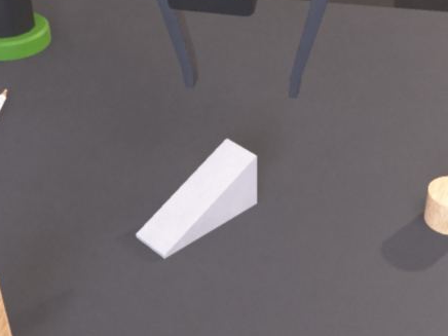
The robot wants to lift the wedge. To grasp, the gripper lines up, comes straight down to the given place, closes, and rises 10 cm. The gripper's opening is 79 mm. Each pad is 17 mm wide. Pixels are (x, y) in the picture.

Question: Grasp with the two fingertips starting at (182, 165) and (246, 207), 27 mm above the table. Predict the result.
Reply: It's held firmly, and lifts cleanly.
